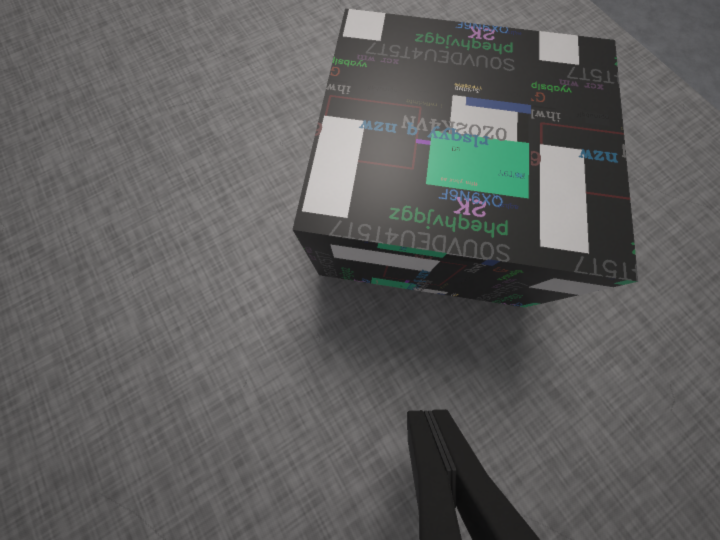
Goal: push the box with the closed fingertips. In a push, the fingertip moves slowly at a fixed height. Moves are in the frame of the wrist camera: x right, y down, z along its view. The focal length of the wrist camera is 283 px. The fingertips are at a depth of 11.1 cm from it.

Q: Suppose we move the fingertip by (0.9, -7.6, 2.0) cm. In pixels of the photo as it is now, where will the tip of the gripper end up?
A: (435, 237)

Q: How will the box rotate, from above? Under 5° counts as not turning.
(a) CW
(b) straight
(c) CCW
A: b
